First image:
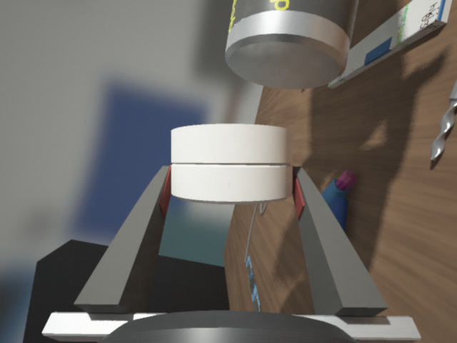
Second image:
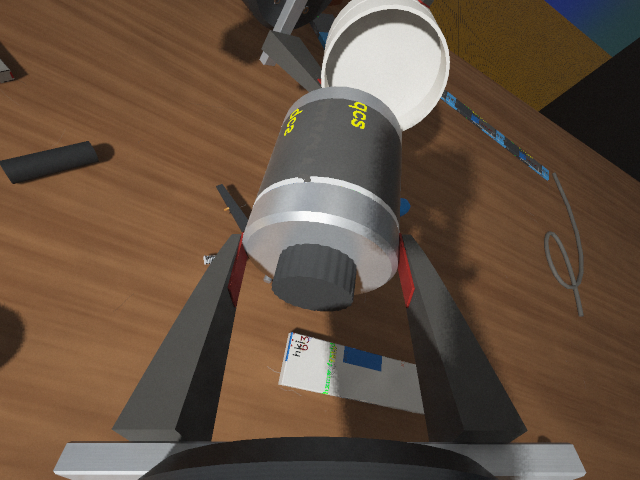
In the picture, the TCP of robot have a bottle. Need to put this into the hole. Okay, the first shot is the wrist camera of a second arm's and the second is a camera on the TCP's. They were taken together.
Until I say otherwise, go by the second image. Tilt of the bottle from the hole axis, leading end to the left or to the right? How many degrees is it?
6 degrees right
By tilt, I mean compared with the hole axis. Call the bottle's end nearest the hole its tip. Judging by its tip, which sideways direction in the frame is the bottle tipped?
Right
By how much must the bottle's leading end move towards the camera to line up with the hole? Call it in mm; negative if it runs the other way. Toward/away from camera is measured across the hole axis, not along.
13.2
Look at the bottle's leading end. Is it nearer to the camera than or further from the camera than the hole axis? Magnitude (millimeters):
13.2 mm further
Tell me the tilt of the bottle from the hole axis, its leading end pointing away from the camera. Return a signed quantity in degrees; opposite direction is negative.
-7
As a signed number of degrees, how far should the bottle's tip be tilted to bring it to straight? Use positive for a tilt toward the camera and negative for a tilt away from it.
-7°
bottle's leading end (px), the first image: (281, 70)
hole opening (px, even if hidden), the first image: (232, 133)
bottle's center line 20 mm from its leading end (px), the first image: (288, 28)
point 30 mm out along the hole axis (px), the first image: (232, 75)
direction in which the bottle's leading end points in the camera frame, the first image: [-0.16, 0.99, 0.05]
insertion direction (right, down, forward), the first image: [0.00, 1.00, 0.04]
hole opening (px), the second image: (383, 80)
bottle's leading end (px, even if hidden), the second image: (341, 140)
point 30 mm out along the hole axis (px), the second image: (387, 110)
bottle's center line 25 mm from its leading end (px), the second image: (334, 178)
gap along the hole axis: 29.4 mm
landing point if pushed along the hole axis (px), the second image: (342, 109)
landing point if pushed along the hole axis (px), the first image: (280, 131)
